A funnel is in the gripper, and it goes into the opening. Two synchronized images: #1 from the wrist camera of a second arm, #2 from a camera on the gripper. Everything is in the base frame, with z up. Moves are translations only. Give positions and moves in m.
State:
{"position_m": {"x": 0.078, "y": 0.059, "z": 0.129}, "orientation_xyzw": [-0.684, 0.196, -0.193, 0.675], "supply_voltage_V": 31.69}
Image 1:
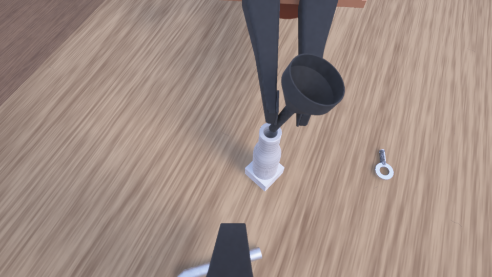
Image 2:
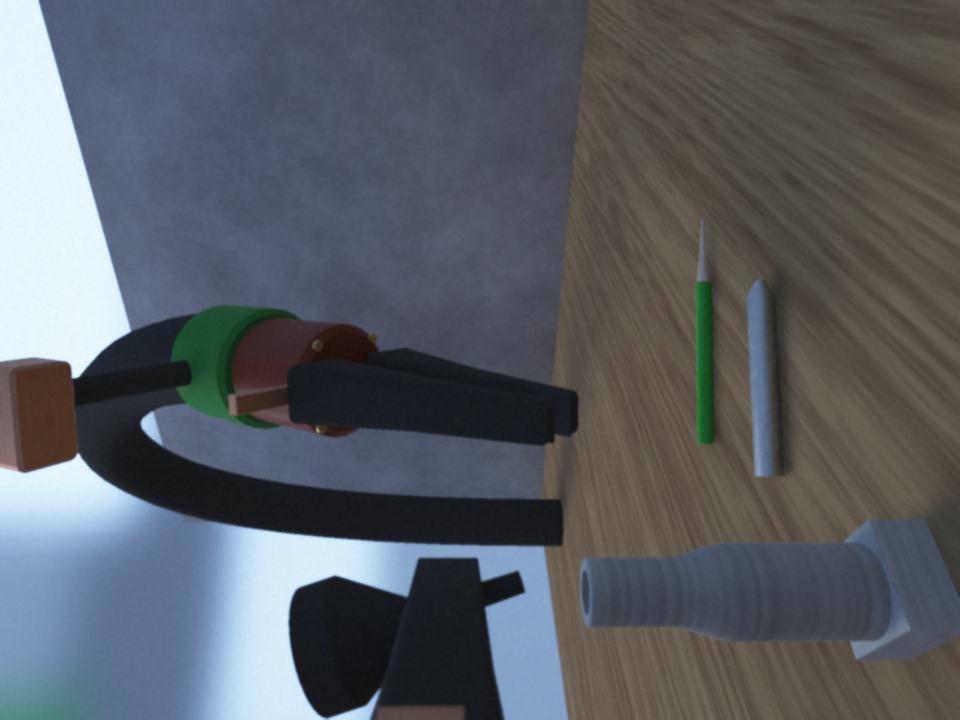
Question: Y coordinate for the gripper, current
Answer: 0.059
